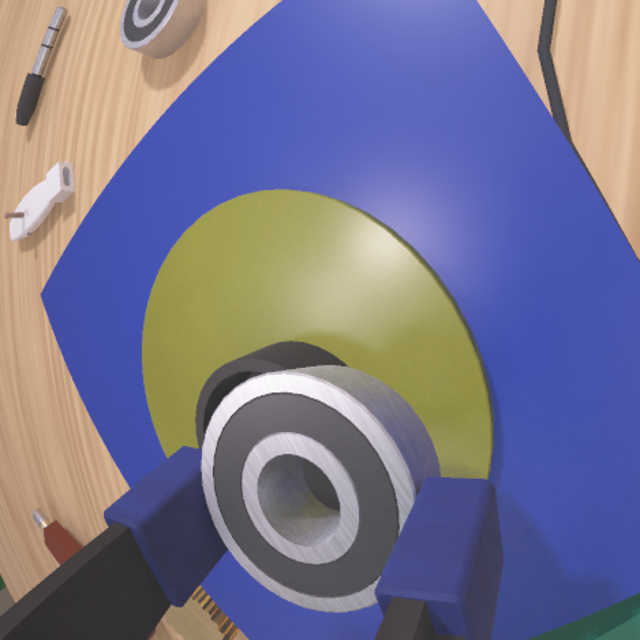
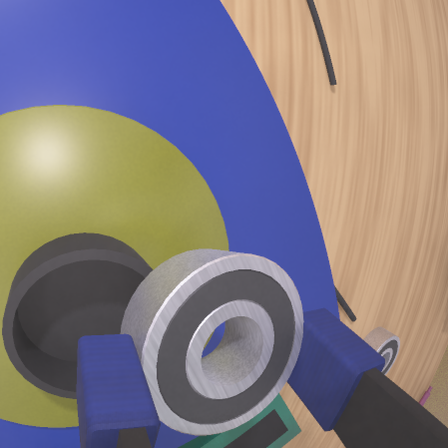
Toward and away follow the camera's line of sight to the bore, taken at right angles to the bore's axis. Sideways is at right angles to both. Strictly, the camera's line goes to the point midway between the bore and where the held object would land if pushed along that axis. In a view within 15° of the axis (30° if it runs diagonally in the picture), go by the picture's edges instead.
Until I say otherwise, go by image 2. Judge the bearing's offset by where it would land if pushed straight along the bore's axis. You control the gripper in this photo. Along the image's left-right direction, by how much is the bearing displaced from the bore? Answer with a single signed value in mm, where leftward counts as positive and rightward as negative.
-18.9 mm
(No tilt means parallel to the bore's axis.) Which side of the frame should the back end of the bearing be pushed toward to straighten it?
Left
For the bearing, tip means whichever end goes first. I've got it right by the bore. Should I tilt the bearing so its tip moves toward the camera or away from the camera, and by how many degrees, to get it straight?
Tip toward the camera, 9°
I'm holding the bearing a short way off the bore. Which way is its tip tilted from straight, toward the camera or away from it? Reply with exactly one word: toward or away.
away
